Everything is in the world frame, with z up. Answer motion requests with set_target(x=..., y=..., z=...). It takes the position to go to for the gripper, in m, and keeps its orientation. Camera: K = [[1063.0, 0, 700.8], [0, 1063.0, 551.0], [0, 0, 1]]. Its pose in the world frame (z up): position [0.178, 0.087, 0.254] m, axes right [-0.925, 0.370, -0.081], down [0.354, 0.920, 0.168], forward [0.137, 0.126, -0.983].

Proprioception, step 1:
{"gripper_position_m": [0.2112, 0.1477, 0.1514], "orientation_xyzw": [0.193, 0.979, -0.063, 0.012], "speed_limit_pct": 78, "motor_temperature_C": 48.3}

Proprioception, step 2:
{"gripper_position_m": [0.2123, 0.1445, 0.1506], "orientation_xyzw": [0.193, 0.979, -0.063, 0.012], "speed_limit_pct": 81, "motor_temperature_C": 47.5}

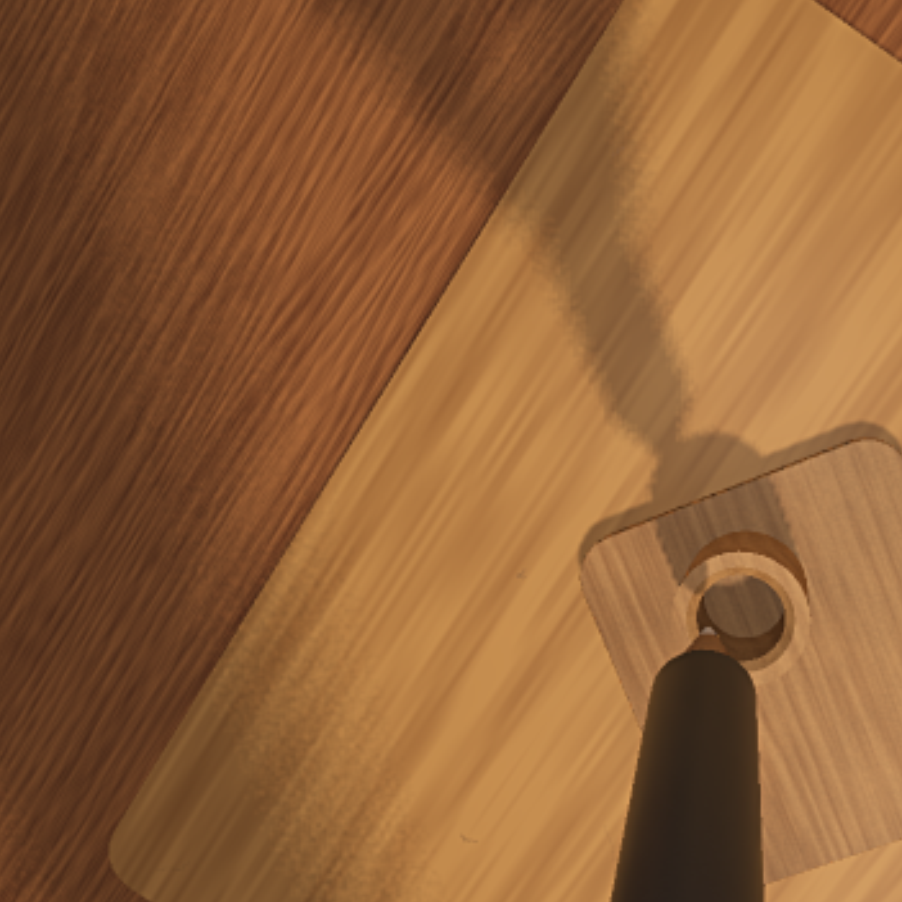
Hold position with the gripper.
set_target(x=0.2123, y=0.1445, z=0.1506)
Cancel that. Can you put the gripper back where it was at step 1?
set_target(x=0.2112, y=0.1477, z=0.1514)
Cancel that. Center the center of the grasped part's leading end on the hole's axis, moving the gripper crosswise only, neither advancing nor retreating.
set_target(x=0.2066, y=0.1465, z=0.1506)
